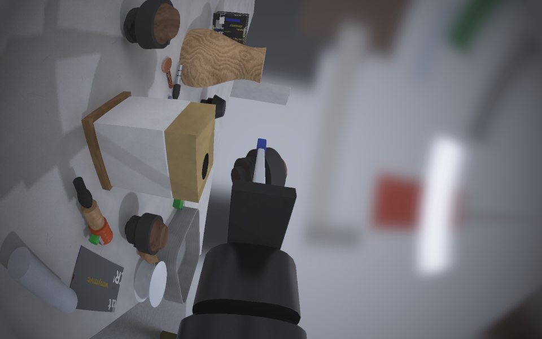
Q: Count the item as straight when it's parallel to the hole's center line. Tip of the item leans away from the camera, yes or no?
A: No
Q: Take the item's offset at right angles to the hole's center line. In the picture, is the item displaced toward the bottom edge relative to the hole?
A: Yes
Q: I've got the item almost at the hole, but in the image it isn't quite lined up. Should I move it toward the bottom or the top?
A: top
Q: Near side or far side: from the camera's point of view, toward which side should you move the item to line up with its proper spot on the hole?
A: Near side
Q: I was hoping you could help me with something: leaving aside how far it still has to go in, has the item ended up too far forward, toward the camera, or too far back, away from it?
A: back
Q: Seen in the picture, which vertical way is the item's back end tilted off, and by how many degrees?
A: Up, 17.9°
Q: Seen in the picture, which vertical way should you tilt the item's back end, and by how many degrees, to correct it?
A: Down, 17.9°
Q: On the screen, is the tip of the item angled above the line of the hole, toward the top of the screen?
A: No
